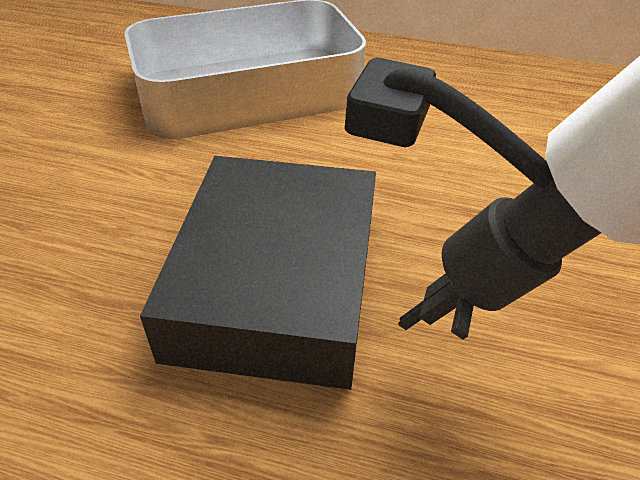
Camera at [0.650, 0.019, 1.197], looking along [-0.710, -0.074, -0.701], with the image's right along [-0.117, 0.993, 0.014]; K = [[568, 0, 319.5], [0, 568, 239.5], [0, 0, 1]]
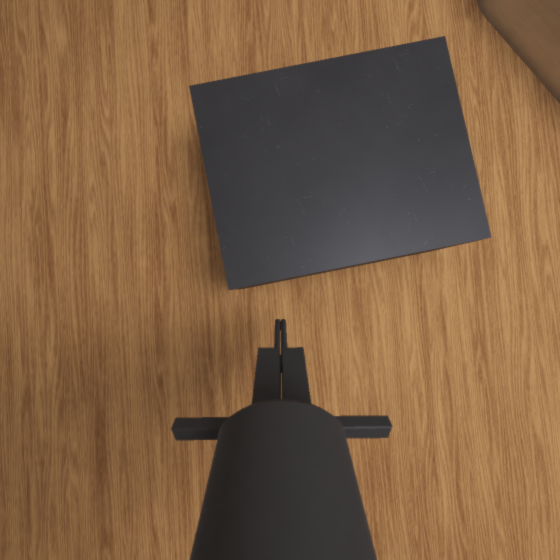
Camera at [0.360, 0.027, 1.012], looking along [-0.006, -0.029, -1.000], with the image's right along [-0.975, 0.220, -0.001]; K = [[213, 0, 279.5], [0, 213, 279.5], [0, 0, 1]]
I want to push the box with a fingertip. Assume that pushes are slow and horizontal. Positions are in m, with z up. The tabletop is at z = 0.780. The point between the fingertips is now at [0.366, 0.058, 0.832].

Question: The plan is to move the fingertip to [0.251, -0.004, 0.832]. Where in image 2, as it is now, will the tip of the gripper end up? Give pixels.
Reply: [396, 222]

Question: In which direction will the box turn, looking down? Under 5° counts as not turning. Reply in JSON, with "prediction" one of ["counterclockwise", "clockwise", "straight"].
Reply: {"prediction": "counterclockwise"}

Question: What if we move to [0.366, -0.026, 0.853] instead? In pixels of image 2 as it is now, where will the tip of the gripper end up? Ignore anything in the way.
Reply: [256, 219]

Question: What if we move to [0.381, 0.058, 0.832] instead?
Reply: [264, 326]
